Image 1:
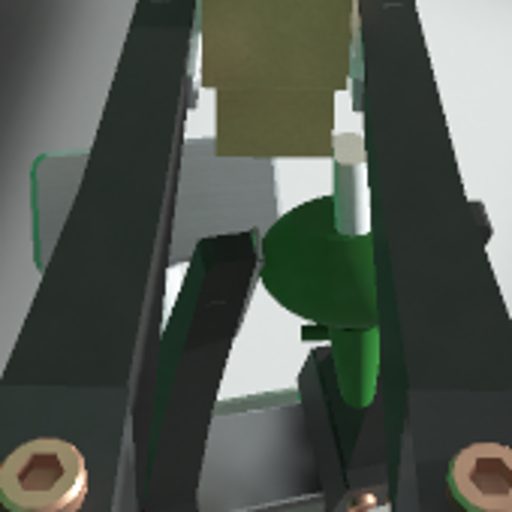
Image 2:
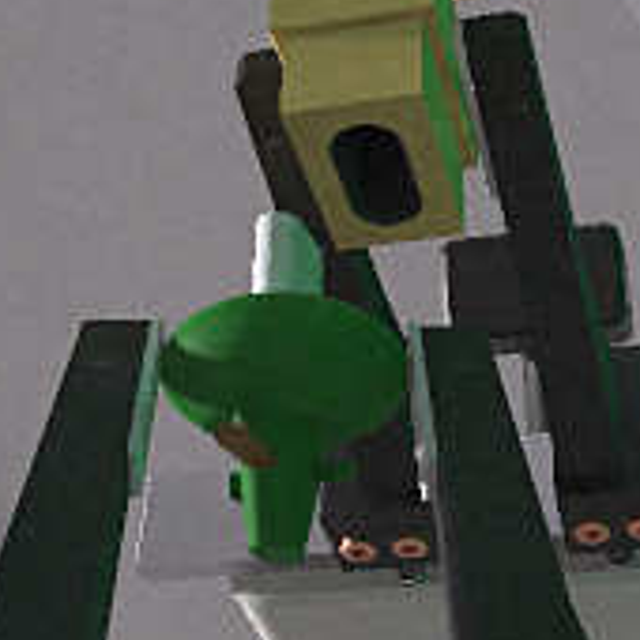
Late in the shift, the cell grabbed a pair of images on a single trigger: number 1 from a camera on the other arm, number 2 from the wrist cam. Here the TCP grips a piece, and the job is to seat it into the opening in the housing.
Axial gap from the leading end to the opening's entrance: 0.0043 m
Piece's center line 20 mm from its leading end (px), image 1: (353, 286)

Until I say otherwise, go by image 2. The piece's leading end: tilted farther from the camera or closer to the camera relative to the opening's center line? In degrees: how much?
14.2 degrees closer

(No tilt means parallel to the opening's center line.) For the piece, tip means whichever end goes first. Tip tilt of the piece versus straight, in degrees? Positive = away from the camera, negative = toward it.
-14.2°
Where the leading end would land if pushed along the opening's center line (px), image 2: (292, 206)
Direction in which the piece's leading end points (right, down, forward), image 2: [0.03, -0.93, 0.36]
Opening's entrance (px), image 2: (376, 177)
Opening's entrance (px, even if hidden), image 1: (274, 108)
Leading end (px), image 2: (291, 236)
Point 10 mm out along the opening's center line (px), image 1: (273, 170)
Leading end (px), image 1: (349, 148)

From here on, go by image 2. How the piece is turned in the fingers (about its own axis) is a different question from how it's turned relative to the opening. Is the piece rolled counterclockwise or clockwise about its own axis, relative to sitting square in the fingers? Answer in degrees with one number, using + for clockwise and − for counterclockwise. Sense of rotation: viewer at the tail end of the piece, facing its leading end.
-16.6
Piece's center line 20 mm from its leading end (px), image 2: (283, 411)
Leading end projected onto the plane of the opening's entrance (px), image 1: (350, 121)

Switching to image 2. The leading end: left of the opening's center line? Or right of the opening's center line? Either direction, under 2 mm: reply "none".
Left

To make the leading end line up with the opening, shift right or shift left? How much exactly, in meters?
0.0092 m right

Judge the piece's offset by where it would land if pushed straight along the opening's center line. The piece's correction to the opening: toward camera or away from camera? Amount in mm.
Toward camera, 5.7 mm.

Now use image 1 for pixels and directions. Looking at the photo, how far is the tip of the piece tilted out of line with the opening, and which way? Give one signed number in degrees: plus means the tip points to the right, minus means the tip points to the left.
-3.9°

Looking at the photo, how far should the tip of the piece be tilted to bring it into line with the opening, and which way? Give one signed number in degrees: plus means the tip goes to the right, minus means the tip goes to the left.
3.9°
